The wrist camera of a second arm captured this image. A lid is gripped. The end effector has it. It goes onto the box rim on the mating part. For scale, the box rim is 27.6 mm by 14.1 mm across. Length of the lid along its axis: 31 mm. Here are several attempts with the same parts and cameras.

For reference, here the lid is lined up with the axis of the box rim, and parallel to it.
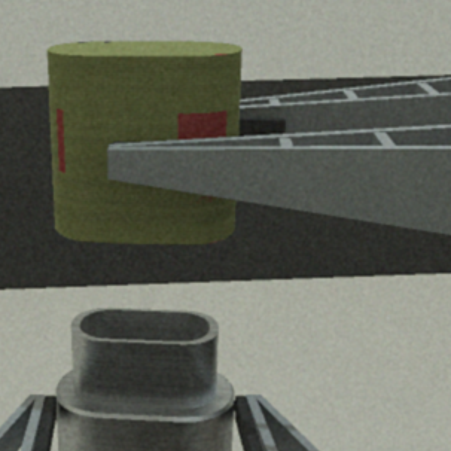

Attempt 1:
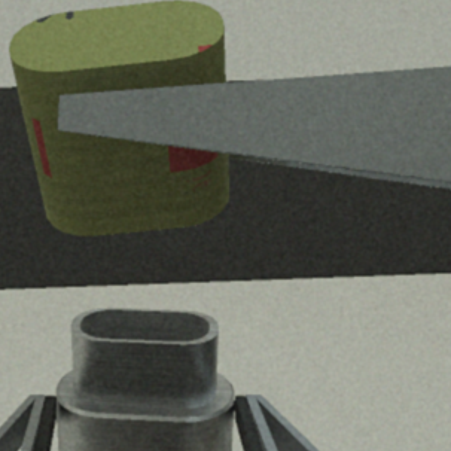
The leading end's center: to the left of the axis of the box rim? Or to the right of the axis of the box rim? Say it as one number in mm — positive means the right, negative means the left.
-1.3
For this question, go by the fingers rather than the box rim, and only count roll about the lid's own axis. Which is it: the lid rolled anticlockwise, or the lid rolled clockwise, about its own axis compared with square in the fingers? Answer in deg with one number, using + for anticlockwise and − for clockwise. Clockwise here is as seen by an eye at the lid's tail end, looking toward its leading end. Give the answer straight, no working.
17
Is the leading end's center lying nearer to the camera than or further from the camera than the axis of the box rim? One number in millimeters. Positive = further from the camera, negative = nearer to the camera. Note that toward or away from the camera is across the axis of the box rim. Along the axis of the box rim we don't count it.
-2.1
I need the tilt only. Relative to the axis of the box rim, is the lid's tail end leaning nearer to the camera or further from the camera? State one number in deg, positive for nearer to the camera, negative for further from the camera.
21
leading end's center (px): (136,198)
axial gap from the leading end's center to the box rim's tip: 25.3 mm

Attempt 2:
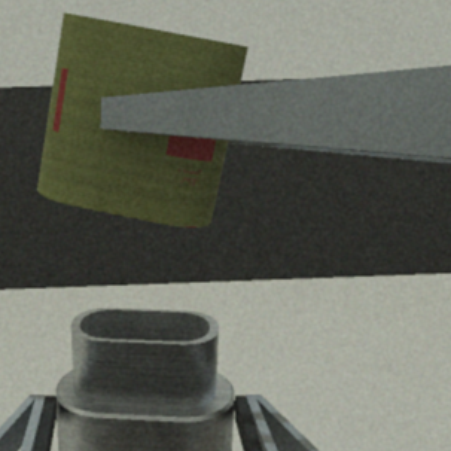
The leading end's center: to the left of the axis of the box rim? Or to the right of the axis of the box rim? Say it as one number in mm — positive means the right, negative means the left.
-3.6
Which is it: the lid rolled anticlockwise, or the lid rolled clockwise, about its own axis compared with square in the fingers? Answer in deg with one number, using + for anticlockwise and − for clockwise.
2
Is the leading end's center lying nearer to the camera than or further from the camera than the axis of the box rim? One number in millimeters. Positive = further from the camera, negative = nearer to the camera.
3.3
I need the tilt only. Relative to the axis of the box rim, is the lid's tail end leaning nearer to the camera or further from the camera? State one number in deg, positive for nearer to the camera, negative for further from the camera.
-6
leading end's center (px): (124,205)
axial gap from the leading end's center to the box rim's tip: 22.3 mm

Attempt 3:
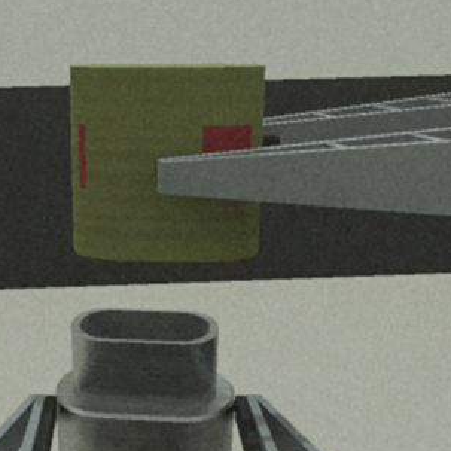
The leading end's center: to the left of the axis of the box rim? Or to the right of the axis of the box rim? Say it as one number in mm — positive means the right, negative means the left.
3.7
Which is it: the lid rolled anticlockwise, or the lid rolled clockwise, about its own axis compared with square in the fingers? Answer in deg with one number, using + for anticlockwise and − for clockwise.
-17
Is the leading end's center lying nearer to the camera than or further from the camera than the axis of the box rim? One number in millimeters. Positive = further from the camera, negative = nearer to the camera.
-4.6
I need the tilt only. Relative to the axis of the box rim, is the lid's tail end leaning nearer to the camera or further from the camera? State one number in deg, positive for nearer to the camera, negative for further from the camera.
-7
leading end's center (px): (165,248)
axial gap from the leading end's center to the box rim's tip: 17.0 mm

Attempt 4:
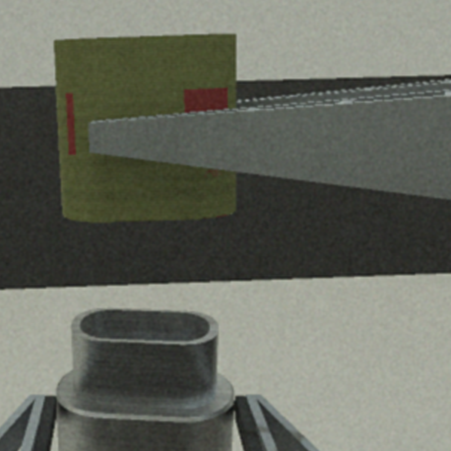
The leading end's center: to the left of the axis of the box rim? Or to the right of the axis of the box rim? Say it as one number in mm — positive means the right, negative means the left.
0.8
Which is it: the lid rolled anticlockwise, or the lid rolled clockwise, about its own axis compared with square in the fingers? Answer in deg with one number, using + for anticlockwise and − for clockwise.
20
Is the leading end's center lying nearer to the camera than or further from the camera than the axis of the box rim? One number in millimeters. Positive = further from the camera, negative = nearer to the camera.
5.8
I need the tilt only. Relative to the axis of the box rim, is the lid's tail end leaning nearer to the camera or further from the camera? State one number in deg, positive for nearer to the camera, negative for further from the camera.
-8
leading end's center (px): (149,211)
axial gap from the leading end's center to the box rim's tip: 20.3 mm

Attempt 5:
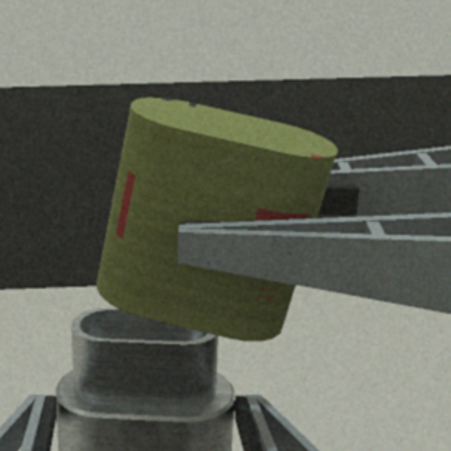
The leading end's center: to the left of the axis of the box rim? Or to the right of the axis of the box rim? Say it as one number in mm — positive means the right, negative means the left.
7.8
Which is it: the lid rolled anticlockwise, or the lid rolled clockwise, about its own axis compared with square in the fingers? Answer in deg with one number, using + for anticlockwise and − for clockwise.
-3
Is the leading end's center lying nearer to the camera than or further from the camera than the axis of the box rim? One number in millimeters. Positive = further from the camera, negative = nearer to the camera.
-12.9
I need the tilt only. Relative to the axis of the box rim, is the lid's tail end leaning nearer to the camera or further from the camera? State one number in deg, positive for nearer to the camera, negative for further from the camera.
2
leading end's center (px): (189,303)
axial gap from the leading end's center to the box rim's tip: 10.4 mm
